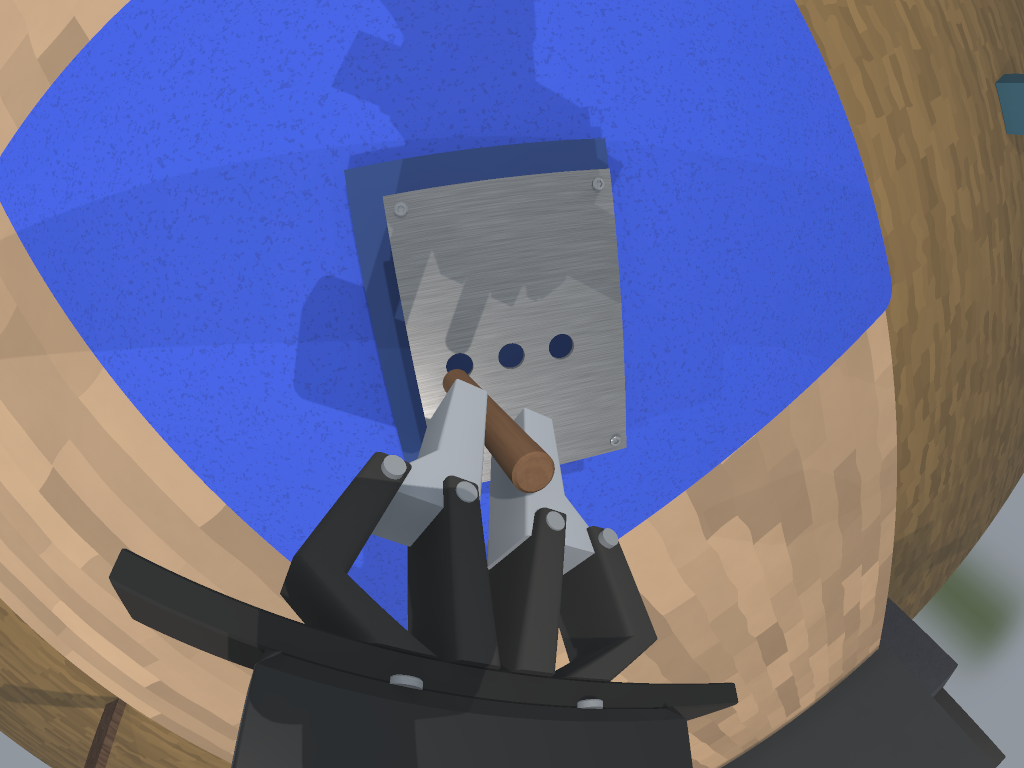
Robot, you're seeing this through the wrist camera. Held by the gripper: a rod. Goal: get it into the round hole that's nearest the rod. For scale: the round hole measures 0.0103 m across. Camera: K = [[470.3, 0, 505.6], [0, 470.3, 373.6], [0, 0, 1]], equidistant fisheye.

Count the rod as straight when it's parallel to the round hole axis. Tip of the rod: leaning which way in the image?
Left
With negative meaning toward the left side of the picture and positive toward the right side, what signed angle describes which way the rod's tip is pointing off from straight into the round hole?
-8°
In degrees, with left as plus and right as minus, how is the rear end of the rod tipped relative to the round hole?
-8°
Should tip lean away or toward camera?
toward
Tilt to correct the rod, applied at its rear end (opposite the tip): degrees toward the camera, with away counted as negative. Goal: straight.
-3°
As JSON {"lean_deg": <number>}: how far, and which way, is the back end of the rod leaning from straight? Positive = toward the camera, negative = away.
{"lean_deg": 3}
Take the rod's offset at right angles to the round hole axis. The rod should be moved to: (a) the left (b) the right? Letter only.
b
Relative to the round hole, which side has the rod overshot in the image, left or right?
Left
